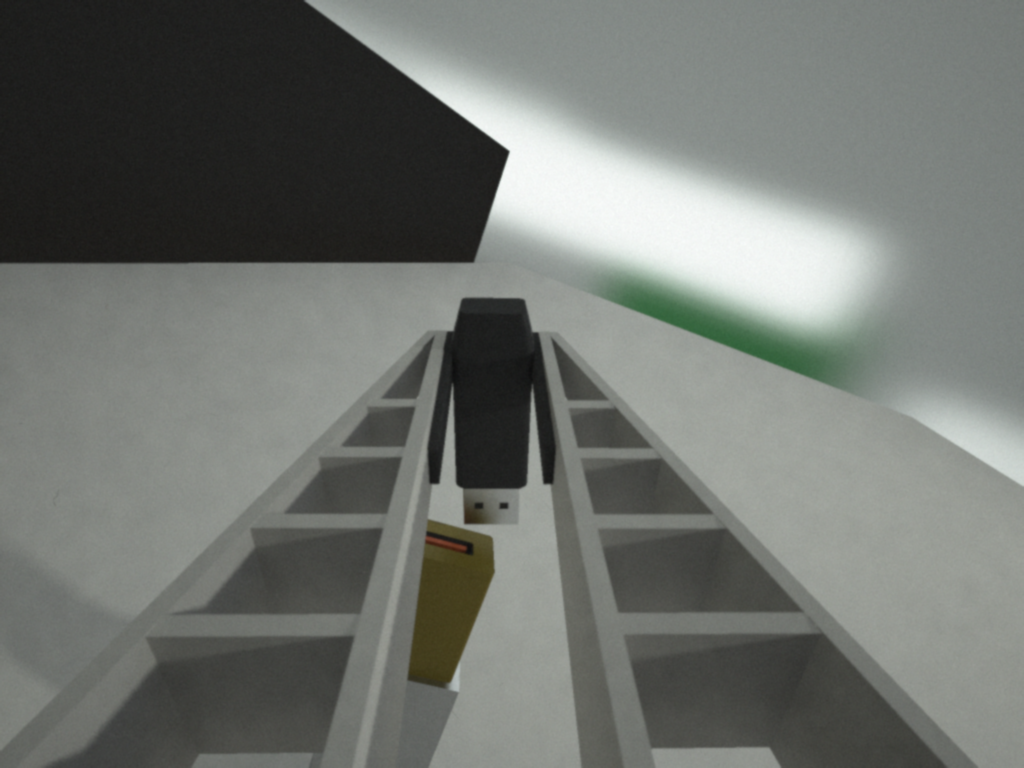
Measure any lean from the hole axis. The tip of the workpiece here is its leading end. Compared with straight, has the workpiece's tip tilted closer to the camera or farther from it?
Farther from the camera.
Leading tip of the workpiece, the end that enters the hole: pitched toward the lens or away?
Away
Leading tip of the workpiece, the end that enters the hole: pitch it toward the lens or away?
Toward the lens
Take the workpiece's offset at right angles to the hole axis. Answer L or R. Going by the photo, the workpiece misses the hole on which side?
R
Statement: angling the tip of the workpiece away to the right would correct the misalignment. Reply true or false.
false
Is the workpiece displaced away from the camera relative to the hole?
Yes
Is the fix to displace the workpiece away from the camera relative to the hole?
No
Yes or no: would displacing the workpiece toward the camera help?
Yes
